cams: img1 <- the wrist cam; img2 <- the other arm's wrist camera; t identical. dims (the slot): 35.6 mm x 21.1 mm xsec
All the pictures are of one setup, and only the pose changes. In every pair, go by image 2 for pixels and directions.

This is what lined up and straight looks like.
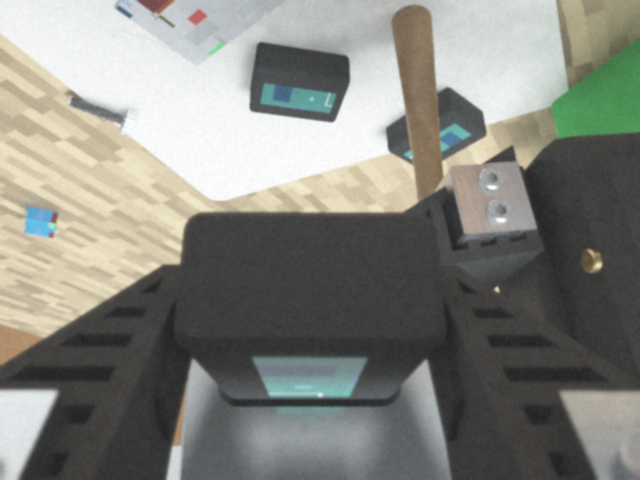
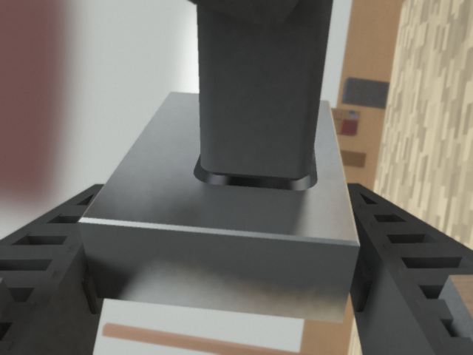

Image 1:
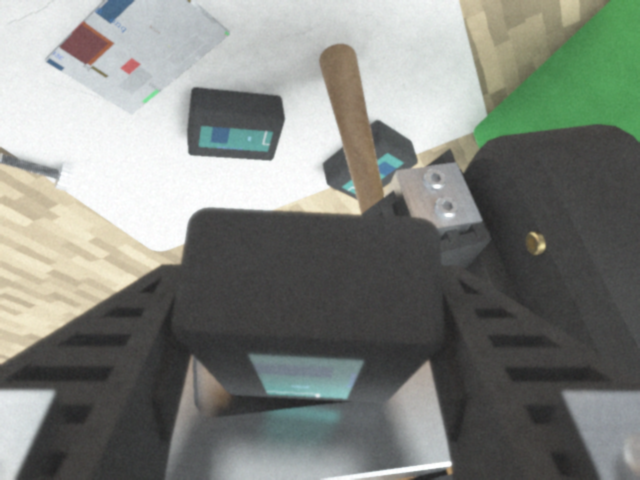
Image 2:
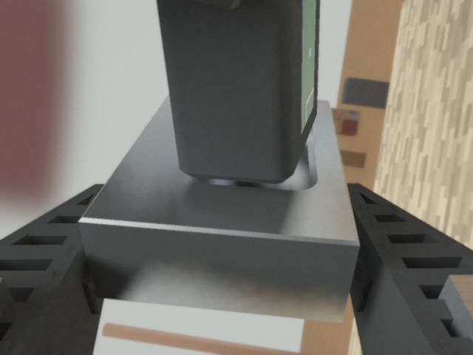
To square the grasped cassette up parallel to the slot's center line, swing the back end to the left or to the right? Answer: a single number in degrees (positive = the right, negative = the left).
5.0

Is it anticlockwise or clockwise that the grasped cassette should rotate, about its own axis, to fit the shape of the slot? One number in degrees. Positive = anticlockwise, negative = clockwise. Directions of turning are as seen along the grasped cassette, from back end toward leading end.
10.2

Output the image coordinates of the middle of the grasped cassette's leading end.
(256, 143)

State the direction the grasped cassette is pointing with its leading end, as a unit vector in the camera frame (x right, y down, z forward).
[0.06, 0.88, 0.46]

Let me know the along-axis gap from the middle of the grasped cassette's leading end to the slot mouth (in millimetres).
2 mm
